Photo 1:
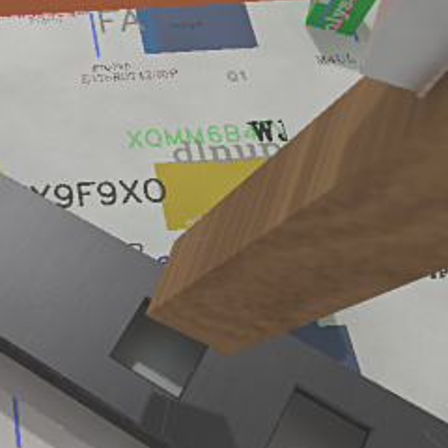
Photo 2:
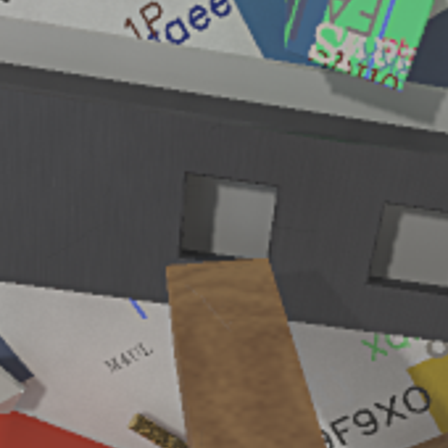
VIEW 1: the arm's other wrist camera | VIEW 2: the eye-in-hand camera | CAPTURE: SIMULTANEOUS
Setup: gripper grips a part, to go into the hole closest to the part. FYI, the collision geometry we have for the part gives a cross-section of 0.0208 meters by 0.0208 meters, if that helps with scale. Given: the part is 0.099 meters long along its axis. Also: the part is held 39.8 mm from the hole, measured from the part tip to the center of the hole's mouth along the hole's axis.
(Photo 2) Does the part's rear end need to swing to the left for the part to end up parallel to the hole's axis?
Yes
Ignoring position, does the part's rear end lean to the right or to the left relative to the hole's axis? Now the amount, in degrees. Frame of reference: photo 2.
10° right
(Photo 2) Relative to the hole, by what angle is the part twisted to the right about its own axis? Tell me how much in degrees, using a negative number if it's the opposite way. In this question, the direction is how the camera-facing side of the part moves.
-9
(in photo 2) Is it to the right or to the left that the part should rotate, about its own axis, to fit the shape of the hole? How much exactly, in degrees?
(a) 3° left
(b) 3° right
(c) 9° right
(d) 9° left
c
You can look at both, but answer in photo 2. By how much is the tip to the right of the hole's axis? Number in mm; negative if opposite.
0.2
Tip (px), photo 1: [200, 296]
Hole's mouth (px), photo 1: [162, 346]
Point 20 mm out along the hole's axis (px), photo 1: [179, 323]
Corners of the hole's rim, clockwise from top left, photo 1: [146, 298], [212, 336], [178, 397], [111, 355]
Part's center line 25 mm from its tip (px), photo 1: [253, 264]
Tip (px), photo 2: [219, 307]
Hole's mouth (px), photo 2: [227, 224]
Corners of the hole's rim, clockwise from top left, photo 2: [187, 174], [277, 188], [265, 271], [180, 259]
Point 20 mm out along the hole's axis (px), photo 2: [223, 263]
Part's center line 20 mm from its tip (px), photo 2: [231, 360]
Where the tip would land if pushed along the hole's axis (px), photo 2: [228, 225]
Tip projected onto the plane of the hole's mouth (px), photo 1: [162, 346]
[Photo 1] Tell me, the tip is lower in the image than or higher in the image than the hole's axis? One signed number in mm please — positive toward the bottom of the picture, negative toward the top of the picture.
0.1
